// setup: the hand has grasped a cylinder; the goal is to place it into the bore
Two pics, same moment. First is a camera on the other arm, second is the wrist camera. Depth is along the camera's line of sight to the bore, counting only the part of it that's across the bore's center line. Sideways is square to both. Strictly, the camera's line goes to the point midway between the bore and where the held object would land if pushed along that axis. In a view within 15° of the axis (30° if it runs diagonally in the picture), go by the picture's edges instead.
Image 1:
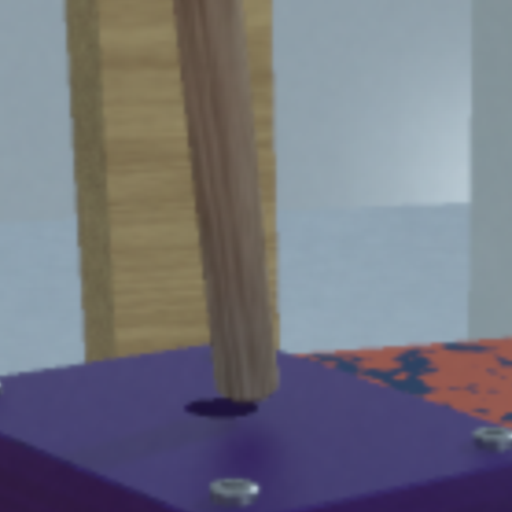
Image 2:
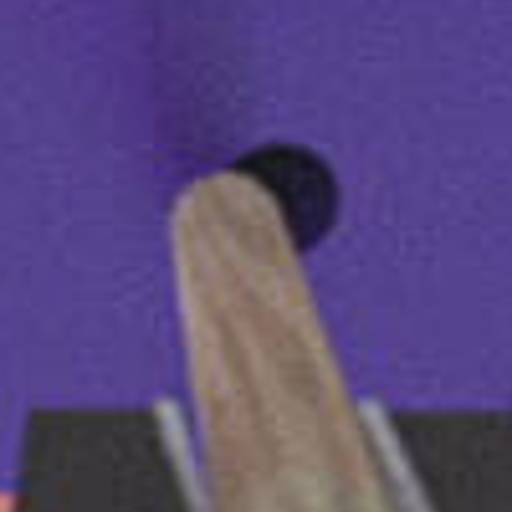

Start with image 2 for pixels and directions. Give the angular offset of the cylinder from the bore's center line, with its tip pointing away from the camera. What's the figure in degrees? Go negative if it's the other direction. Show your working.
If it were straight, the cylinder would be seen about 20° from end-on
It's seen about 9° from end-on
Its back end leans 20 - 9 = 11° toward the camera, so its tip points away from the camera
Final answer: 11
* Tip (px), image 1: (248, 394)
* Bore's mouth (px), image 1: (221, 408)
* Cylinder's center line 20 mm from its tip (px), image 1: (227, 197)
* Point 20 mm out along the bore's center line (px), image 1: (214, 201)
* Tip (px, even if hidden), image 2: (224, 224)
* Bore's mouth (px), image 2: (277, 201)
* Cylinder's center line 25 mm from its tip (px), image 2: (245, 305)
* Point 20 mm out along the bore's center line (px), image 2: (339, 324)
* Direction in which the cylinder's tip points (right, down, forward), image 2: [0.11, -0.10, 0.99]
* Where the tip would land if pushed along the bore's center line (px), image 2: (220, 214)
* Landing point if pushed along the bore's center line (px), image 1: (248, 413)
